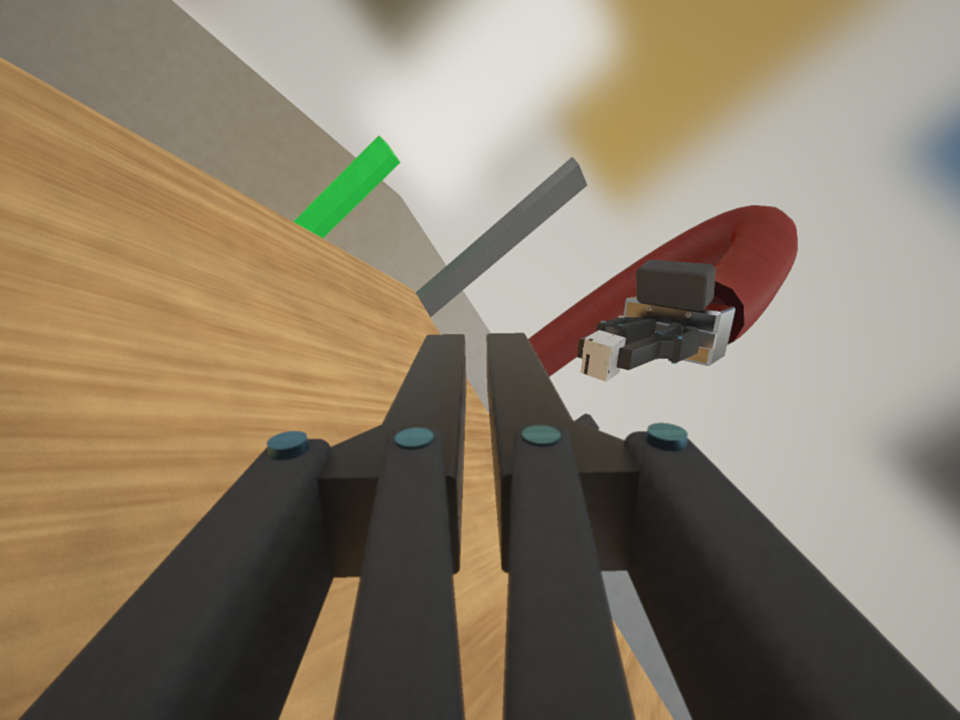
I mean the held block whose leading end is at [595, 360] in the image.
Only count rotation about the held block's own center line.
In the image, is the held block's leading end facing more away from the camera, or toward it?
toward
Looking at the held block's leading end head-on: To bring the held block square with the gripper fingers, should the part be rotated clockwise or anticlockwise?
anticlockwise
